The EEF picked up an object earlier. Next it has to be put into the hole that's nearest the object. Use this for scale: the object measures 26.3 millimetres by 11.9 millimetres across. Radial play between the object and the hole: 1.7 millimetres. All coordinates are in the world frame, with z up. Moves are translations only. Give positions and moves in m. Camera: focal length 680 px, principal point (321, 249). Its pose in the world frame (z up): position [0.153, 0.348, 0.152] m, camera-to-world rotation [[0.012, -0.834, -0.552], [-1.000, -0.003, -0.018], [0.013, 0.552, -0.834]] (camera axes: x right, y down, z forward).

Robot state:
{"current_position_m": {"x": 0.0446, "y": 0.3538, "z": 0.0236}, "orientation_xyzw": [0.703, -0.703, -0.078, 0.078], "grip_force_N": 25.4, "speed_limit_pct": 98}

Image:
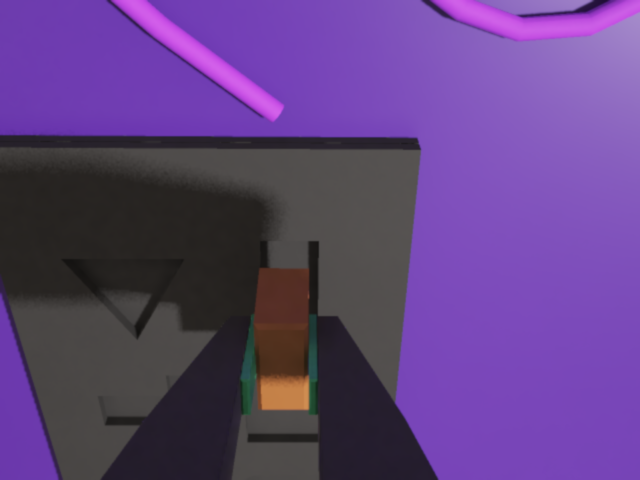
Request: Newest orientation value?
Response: [0.703, -0.703, -0.078, 0.078]

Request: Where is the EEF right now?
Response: {"x": 0.0446, "y": 0.3538, "z": 0.0236}

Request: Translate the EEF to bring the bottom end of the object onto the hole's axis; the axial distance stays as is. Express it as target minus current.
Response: {"x": -0.0008, "y": -0.0008, "z": 0.0000}

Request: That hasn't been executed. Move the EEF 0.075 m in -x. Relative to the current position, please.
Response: {"x": -0.0750, "y": 0.0000, "z": 0.0000}
